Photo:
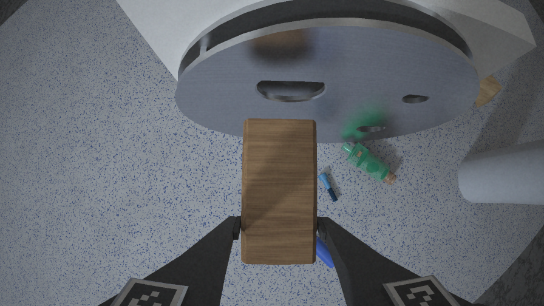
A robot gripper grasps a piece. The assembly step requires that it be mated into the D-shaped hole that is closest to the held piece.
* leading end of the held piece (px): (279, 124)
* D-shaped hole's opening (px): (291, 90)
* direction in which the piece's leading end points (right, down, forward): [0.01, -0.99, 0.15]
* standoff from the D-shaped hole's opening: 0.0203 m
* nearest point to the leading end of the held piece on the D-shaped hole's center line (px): (291, 127)
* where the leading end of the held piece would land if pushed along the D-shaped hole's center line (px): (279, 86)

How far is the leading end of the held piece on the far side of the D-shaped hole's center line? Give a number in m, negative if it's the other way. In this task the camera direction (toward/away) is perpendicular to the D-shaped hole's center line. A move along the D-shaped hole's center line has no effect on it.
-0.0050

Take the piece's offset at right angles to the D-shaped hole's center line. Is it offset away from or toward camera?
Toward
